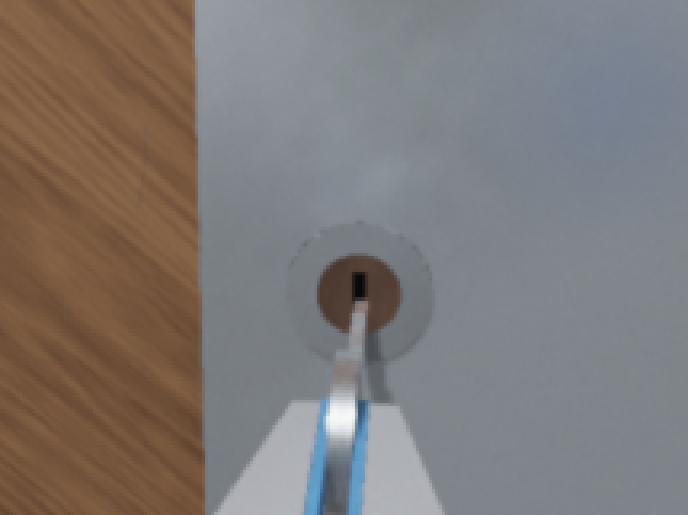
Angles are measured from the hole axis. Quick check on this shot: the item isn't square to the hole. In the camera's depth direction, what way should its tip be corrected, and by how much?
Away from the camera, 4°
